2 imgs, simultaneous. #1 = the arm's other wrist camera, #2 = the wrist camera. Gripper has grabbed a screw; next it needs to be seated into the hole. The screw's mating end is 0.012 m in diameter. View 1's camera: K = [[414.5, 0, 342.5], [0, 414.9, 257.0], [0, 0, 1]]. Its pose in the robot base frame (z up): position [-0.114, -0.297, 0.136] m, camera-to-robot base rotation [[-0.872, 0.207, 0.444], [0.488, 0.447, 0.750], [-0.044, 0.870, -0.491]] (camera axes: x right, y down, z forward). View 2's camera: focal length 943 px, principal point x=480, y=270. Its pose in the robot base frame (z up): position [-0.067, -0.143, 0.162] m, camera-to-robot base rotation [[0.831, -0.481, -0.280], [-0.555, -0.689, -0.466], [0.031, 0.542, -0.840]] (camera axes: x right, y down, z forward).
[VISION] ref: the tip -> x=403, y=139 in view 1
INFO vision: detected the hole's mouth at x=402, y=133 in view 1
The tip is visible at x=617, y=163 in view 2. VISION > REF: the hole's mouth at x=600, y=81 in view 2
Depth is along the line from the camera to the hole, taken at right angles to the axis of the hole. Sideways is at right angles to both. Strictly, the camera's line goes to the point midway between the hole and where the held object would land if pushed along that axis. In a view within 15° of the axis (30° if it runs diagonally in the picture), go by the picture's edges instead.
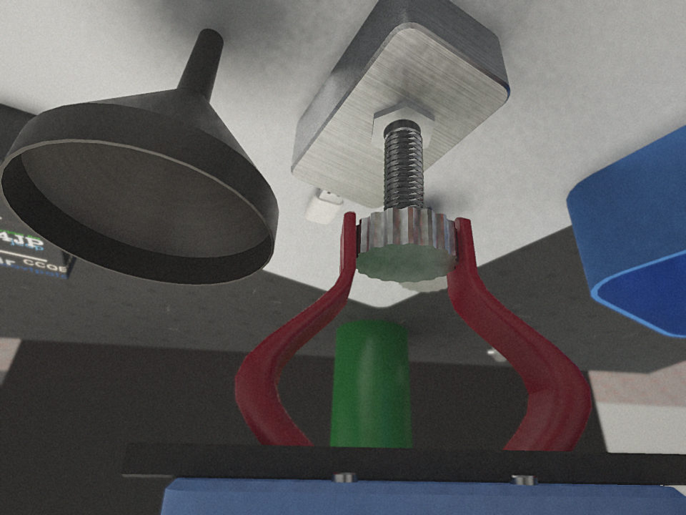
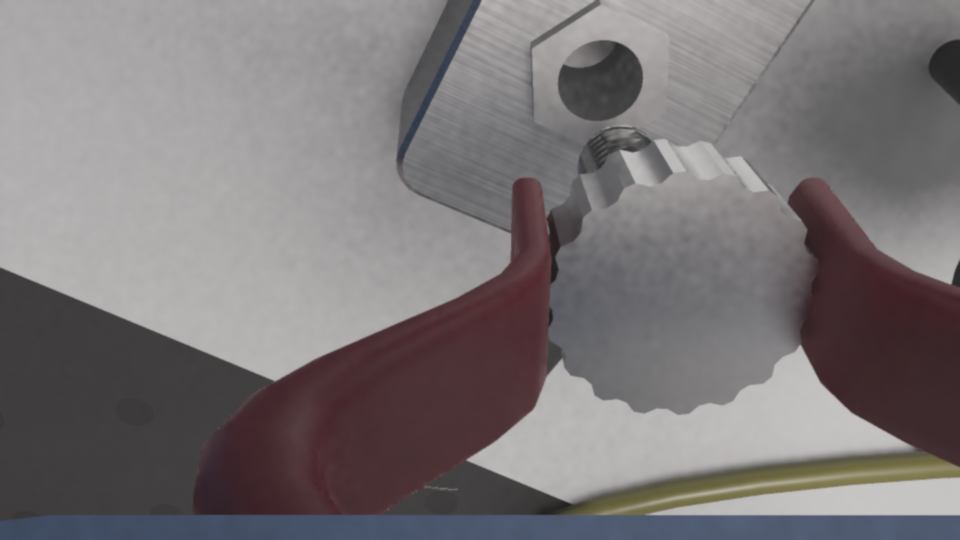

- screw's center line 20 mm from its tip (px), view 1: x=403, y=194
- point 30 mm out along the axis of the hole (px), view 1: x=404, y=204
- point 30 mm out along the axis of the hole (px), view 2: x=634, y=172
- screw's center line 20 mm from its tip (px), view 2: x=642, y=216
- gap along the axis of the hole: 10.9 mm
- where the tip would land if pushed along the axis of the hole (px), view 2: x=606, y=131
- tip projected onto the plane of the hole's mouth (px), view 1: x=402, y=114

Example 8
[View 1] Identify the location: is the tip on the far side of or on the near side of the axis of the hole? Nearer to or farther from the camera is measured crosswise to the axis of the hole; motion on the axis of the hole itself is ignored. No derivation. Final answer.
near side

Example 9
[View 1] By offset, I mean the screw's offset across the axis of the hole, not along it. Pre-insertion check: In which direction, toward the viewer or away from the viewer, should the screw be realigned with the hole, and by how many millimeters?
Away from the viewer, 8.3 mm

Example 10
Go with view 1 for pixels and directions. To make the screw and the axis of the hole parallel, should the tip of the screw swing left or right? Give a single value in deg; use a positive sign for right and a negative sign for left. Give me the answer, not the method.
-1

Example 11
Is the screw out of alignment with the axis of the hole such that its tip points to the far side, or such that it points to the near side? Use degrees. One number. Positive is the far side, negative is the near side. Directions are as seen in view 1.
-7

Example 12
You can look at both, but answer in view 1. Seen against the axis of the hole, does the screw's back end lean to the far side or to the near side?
far side

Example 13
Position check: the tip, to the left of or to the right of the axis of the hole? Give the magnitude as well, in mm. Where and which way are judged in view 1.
right, 0.4 mm
